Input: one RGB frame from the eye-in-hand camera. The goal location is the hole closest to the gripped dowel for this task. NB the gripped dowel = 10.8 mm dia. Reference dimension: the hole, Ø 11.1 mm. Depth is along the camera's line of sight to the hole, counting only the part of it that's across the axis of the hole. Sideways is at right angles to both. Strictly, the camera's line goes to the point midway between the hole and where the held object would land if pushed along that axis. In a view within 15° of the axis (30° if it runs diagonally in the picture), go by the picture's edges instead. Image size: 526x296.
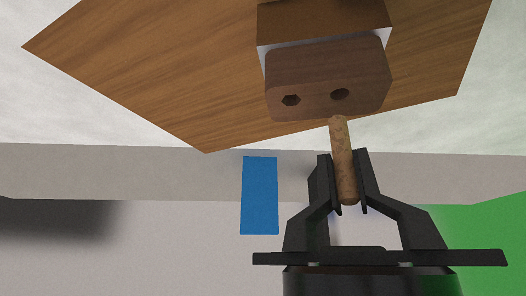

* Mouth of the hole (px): [339, 95]
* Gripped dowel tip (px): [336, 117]
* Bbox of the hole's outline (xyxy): [330, 89, 349, 101]
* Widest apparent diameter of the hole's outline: 20 px
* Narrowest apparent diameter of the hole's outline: 11 px
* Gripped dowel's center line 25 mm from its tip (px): [342, 155]
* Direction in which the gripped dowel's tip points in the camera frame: [0.00, -0.91, 0.42]
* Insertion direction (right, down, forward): [0.00, -0.91, 0.42]
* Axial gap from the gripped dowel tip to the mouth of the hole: 10.9 mm
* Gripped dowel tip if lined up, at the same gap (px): [342, 110]
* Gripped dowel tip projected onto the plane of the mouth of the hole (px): [334, 102]
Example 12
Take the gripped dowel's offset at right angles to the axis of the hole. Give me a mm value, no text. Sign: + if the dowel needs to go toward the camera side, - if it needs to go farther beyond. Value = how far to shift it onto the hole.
6.4
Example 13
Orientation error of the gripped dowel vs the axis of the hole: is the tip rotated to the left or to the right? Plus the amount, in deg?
0°
